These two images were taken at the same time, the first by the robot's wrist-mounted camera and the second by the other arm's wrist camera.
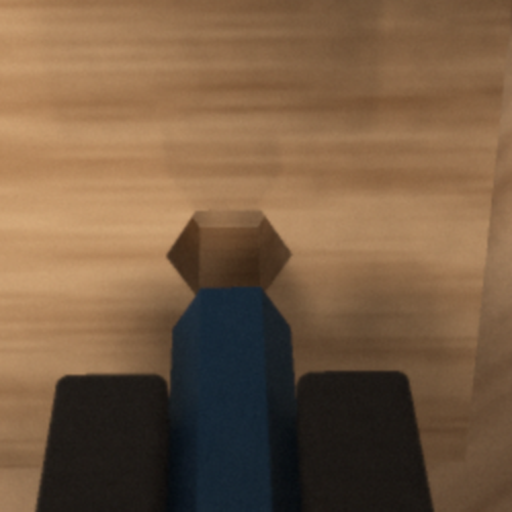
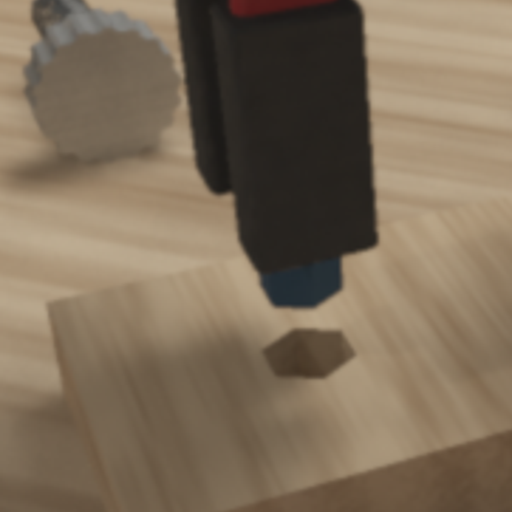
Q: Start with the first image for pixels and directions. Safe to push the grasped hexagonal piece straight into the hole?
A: Yes. It's lined up and straight, so guide it straight in.

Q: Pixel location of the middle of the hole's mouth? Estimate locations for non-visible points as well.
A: (229, 255)

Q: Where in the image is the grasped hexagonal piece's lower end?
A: (231, 323)

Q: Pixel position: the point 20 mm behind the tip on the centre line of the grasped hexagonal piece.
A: (234, 504)

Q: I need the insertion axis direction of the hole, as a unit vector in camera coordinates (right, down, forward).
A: [0.00, -0.45, 0.89]

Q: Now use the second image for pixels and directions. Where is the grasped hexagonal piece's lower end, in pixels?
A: (302, 291)

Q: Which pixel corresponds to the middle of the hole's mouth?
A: (309, 352)

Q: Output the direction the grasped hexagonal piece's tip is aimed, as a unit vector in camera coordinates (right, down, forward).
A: [-0.01, 0.84, 0.54]

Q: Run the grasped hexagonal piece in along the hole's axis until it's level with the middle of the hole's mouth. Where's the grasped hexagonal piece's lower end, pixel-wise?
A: (307, 354)

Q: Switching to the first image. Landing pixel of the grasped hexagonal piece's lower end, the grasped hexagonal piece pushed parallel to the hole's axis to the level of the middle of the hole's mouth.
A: (230, 257)

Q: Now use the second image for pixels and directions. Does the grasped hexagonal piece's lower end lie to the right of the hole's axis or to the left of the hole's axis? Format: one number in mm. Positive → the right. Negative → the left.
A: 0
